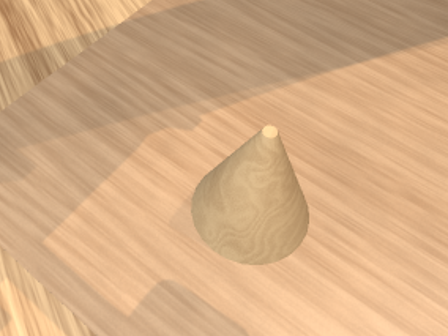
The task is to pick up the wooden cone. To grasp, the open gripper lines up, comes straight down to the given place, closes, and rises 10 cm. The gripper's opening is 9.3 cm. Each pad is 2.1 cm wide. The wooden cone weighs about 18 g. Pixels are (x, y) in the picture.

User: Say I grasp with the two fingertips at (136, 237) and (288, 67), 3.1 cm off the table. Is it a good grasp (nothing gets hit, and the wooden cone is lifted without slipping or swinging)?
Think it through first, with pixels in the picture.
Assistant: Way in: clear.
The fingers overlap it by 1.1 cm from their tips.
They meet a corner or a slope.
That's too steep for friction to hold.
Answer: No
